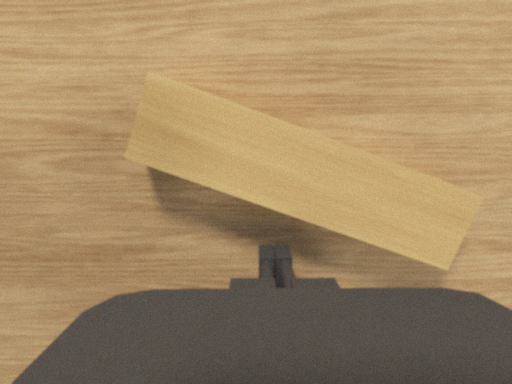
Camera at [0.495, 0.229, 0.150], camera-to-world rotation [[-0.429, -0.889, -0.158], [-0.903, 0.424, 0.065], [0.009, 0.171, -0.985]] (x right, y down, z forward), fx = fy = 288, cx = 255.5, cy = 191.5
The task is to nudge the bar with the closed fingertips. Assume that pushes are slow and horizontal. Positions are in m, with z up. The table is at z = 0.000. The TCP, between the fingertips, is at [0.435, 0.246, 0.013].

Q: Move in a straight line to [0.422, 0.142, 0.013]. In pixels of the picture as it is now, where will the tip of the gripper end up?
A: [477, 200]

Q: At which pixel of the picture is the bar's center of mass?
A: [303, 174]

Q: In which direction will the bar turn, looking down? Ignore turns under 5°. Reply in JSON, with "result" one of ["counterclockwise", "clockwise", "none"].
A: {"result": "counterclockwise"}

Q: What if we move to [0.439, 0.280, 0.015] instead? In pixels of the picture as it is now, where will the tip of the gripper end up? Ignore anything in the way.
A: [210, 286]

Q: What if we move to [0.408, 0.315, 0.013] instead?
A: [178, 358]

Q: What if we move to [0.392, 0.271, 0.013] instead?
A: [265, 351]

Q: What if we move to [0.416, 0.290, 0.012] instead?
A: [213, 327]

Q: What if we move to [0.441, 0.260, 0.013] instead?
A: [244, 265]

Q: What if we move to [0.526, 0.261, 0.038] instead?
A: [139, 102]
